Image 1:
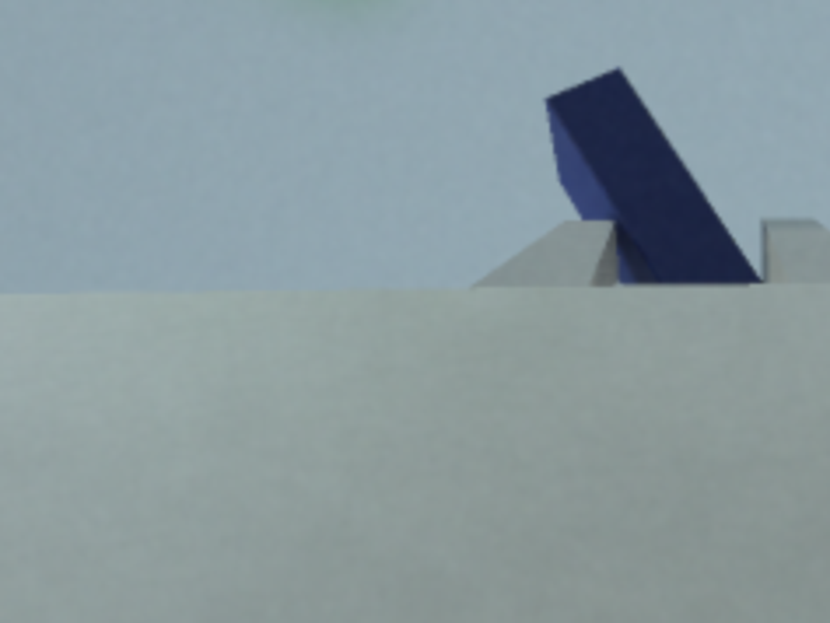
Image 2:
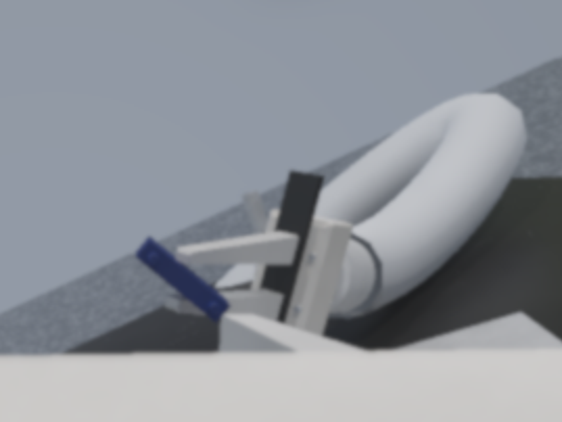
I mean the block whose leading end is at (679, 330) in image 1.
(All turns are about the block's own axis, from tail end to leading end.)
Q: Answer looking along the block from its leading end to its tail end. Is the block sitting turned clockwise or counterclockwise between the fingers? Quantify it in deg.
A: clockwise, 29°
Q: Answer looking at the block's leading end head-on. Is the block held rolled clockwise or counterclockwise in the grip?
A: clockwise
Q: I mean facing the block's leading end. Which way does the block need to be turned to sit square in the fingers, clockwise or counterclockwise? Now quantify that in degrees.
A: counterclockwise, 29°
